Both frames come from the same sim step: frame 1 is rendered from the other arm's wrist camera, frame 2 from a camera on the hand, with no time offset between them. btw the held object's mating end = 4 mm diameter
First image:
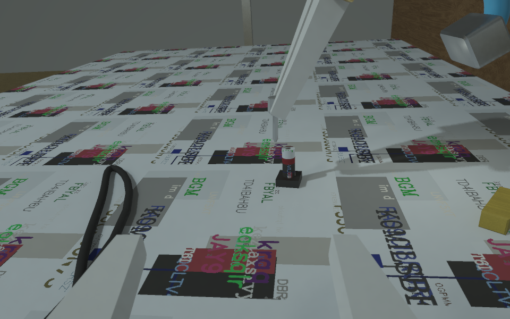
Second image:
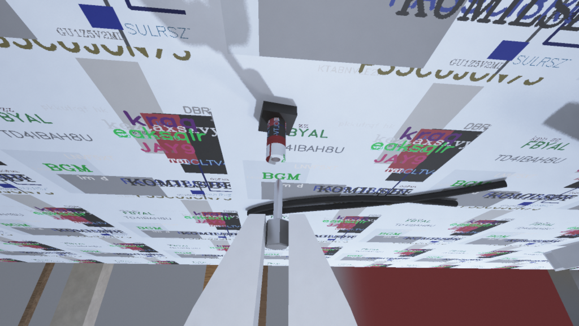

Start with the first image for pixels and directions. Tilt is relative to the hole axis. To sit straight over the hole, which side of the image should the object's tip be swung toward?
Right
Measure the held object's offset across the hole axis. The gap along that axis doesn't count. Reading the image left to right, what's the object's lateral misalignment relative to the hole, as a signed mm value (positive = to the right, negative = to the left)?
-9.3 mm
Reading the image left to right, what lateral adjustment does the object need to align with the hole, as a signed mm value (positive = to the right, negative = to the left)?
+9.3 mm
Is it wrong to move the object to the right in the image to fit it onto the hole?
No
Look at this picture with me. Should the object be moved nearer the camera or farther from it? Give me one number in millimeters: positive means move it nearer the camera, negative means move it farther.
-1.5 mm
